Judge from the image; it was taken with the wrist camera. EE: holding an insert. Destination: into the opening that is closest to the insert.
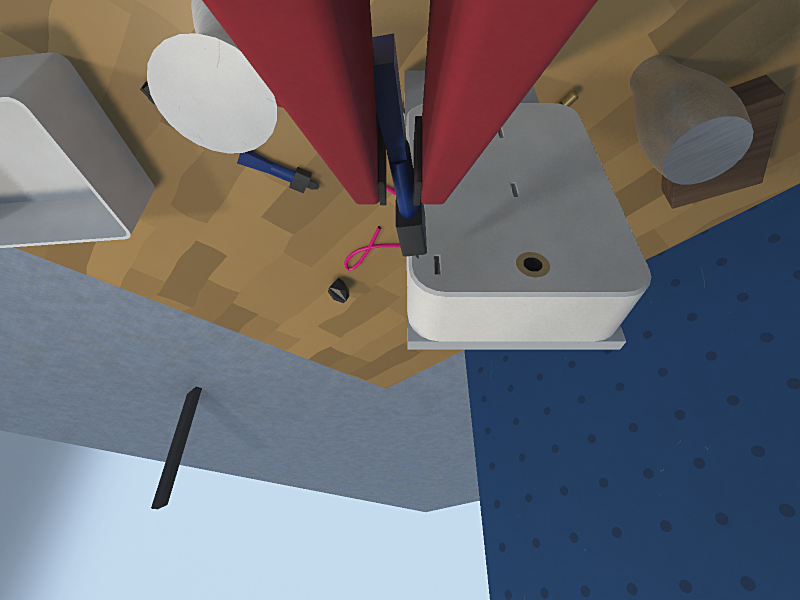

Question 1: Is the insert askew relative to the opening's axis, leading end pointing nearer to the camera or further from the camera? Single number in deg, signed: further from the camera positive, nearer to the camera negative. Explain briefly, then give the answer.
If it were straight, the insert would be seen about 43° from end-on
It's seen about 42° from end-on
Its rear end leans 43 - 42 = 1° nearer to the camera, so its leading end points further from the camera
=> 1
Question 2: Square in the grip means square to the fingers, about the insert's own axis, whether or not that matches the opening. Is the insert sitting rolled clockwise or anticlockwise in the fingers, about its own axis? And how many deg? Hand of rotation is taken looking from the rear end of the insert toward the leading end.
0°
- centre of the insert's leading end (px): (417, 254)
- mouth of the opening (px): (437, 264)
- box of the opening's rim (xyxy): [434, 255, 440, 273]
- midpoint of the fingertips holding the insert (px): (400, 175)
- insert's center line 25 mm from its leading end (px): (406, 191)
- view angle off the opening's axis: 42°
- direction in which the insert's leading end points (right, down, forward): [0.16, 0.58, 0.80]
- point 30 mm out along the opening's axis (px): (445, 189)
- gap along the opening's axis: 4.8 mm
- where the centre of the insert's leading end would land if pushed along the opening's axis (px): (417, 264)
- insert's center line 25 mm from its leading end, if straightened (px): (421, 190)
